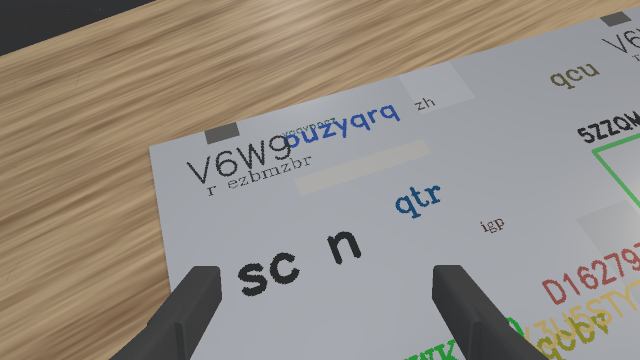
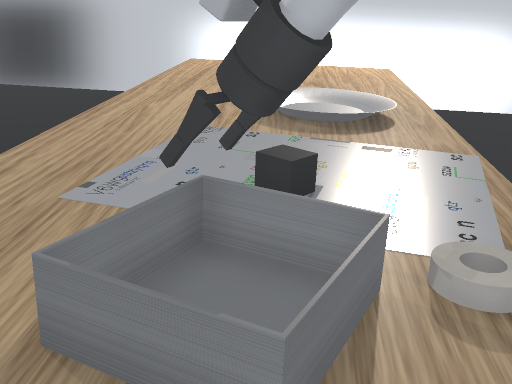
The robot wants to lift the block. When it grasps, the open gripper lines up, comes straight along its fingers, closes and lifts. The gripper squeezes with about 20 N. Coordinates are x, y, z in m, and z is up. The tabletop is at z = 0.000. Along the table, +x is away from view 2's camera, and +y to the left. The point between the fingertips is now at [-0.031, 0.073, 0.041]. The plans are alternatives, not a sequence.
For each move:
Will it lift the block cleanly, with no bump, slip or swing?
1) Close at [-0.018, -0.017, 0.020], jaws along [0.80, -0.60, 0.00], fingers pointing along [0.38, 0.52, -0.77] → Yes.
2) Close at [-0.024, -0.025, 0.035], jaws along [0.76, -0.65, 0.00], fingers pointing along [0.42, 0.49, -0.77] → Yes.
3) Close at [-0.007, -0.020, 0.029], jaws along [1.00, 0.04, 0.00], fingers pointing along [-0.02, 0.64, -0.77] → No.
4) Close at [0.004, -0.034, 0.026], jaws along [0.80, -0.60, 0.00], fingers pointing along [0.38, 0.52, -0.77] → No.
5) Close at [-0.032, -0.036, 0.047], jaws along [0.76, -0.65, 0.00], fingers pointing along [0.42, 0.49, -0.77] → No.
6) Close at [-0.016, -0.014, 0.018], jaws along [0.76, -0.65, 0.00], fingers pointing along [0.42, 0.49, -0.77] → Yes.
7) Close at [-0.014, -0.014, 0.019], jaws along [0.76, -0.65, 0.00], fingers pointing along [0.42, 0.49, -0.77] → Yes.
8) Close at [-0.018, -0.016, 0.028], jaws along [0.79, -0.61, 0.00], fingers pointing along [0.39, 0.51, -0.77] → Yes.
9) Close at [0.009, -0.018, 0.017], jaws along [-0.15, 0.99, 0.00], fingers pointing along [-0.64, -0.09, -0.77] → No.
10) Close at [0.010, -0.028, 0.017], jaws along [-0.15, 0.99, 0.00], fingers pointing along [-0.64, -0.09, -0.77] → No.
